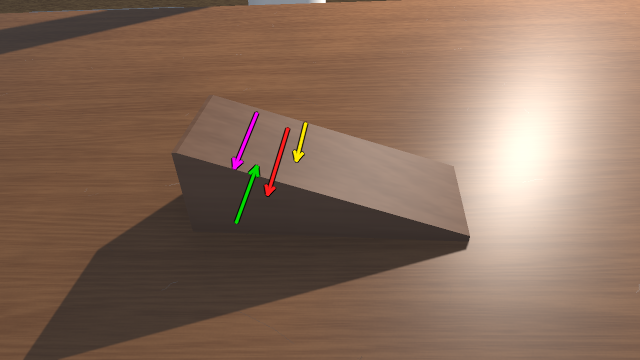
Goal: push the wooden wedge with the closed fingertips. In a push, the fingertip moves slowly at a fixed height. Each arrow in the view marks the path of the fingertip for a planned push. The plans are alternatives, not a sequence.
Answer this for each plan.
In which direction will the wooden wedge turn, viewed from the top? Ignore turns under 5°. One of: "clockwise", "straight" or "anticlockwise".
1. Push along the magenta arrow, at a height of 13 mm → anticlockwise
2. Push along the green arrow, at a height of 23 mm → clockwise
